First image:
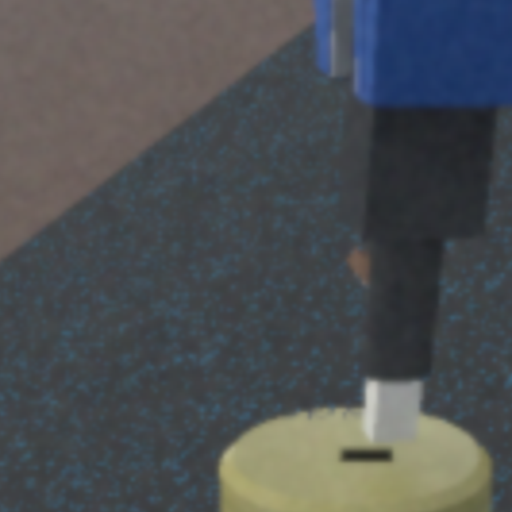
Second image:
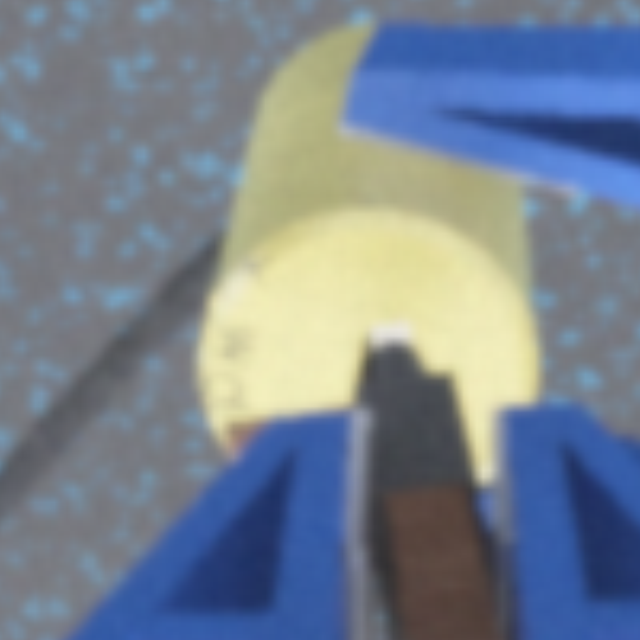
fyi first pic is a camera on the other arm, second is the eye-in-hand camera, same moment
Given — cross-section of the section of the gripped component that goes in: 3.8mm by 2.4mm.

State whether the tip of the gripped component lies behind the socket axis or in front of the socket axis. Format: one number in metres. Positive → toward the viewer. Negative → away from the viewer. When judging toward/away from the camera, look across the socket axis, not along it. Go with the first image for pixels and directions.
0.0004
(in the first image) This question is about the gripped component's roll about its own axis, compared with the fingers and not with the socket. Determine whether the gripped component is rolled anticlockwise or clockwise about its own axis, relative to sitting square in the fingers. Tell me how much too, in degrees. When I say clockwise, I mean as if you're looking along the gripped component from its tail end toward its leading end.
Anticlockwise, 5.0°
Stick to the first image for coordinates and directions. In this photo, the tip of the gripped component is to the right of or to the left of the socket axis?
Right
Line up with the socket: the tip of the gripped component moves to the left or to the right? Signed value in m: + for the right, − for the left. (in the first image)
-0.0019
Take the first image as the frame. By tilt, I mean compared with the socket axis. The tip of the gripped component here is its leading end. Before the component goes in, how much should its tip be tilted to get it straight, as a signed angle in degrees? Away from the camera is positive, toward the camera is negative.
-4.0°
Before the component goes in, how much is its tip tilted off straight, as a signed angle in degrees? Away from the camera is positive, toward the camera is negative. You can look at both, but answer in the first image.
+4.0°
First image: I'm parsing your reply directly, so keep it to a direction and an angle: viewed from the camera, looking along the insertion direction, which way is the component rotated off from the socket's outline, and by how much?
counterclockwise 19.2°
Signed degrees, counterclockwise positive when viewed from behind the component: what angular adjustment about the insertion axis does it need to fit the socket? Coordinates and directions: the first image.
-19.2
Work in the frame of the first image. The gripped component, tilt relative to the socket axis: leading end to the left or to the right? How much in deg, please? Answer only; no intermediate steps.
Left, 4.7°
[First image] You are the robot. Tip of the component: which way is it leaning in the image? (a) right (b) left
b
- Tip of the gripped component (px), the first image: [389, 435]
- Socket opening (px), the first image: [366, 454]
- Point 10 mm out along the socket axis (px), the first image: [366, 339]
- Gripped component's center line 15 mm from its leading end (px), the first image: [406, 261]
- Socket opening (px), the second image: [380, 365]
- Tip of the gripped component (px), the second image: [392, 352]
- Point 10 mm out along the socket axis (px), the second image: [376, 430]
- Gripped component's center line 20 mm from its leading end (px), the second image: [415, 469]
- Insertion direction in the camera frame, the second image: [0.00, -0.26, 0.97]
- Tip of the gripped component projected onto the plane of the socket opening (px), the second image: [392, 340]
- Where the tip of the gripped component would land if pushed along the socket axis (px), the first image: [389, 456]
